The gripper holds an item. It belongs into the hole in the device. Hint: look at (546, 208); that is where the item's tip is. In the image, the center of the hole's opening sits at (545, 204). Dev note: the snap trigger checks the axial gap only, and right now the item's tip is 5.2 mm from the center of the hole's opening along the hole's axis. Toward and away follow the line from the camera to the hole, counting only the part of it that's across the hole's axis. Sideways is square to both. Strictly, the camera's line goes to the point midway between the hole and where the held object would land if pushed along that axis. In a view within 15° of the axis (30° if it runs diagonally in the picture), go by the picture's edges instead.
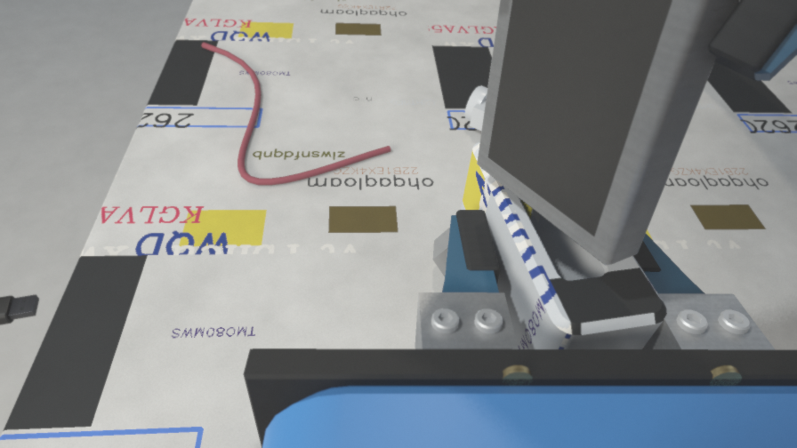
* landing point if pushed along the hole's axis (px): (540, 225)
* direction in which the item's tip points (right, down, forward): [-0.03, 0.80, 0.60]
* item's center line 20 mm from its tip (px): (569, 119)
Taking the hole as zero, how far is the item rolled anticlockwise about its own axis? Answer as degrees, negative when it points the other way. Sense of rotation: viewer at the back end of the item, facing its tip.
17
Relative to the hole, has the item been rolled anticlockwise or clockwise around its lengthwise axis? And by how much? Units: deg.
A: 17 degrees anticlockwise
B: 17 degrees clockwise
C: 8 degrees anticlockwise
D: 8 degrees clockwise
A
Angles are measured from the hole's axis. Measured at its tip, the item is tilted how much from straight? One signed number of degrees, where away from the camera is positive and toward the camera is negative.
-8°
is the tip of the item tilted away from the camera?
no
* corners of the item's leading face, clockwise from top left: (482, 169), (502, 163), (627, 256), (604, 265)
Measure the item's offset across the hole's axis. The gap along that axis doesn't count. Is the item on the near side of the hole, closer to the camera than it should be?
Yes
